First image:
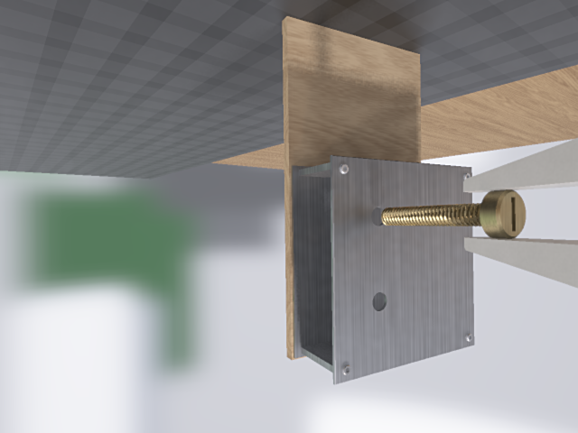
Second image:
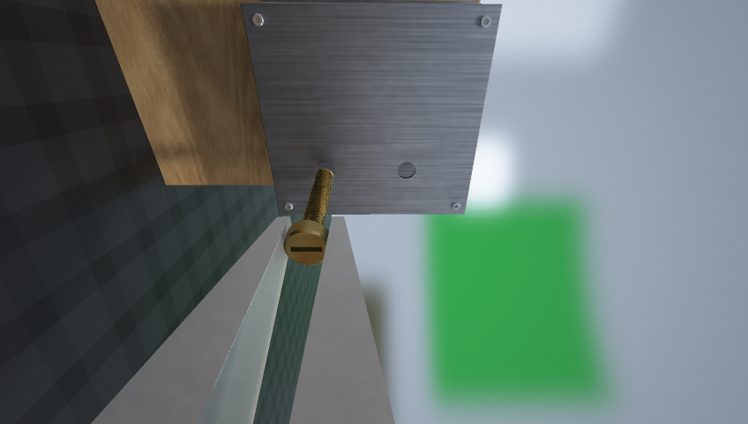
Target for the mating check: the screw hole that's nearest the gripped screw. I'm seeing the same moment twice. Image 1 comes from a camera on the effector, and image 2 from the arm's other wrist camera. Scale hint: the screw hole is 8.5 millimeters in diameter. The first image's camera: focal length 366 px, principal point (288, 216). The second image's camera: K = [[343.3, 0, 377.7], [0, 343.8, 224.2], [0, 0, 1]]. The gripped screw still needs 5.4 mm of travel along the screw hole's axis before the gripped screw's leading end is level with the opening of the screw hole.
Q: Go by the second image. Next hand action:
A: It's lined up and straight, so guide it straight in.
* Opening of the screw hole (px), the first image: (378, 216)
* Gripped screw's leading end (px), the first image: (387, 216)
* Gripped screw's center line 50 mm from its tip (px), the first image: (502, 214)
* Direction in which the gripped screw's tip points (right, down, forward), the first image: [-0.48, 0.01, 0.88]
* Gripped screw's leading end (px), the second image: (324, 175)
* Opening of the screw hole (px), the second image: (326, 170)
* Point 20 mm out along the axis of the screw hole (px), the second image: (321, 191)
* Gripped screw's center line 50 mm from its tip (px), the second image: (308, 243)
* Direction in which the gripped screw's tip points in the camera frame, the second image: [-0.01, -0.57, 0.82]
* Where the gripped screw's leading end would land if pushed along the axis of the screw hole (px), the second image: (326, 170)
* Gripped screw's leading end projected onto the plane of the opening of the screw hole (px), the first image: (378, 216)
